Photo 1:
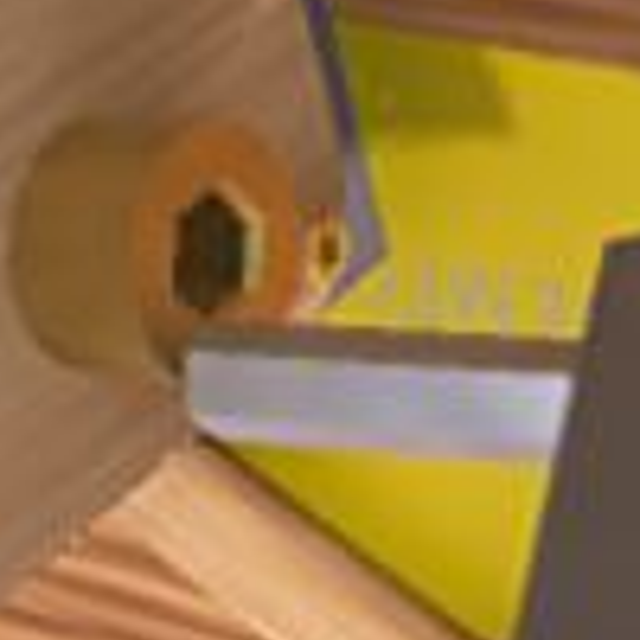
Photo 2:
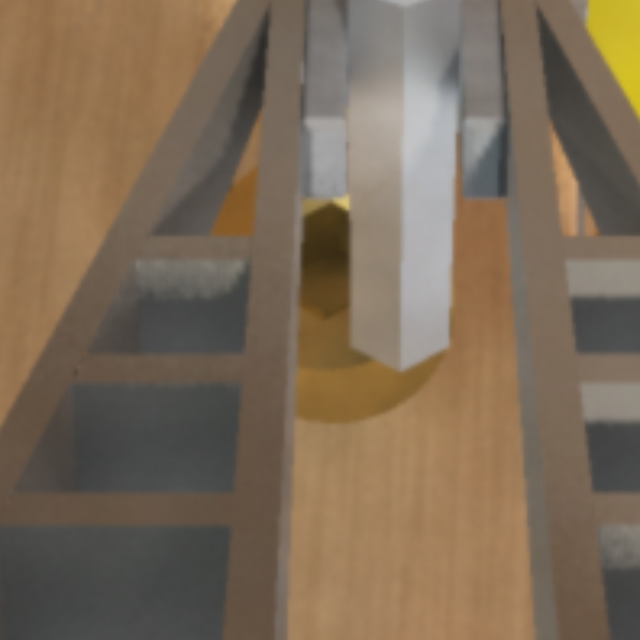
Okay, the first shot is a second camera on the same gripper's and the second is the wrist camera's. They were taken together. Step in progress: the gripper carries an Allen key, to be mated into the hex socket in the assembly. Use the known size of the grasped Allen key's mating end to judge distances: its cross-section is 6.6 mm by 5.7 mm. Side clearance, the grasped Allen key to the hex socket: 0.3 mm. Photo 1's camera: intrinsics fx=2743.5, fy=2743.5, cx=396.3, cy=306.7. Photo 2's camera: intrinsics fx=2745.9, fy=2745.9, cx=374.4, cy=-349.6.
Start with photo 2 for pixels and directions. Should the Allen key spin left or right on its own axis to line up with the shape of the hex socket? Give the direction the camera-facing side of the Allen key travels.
left

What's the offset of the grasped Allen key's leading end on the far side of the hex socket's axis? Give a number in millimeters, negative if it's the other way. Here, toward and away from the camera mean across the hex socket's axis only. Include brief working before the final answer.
Photo 2: tip at (399, 325), hex socket at (328, 252)
Photo 1: tip at (210, 378), hex socket at (219, 254)
Let g be the gap along the axis, d the offset away from photo 2's camera, and s the offset to the right in photo 2
s ≈ 3.6 mm
In photo 2 it looks -4.9 mm out along the axis: 0.41 g + 0.91 d - 0.02 s = -4.9
In photo 1 it looks 0.1 mm out along the axis: 0.77 g + 0.47 d + 0.43 s = 0.1
Solving: g = 1.9 mm, d = -6.1 mm
So: -6.1

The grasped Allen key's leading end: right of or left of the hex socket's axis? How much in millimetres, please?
right, 3.6 mm

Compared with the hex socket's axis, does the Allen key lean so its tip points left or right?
left

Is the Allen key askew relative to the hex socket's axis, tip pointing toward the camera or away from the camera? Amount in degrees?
toward, 8°
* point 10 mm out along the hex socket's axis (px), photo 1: (364, 267)
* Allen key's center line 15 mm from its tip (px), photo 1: (458, 395)
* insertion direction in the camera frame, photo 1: [-0.81, -0.08, 0.58]
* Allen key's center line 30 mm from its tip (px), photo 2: (403, 21)
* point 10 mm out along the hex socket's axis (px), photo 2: (316, 182)
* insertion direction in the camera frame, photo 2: [0.06, 0.59, 0.81]
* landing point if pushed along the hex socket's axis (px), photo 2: (401, 337)
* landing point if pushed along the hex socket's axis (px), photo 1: (184, 375)
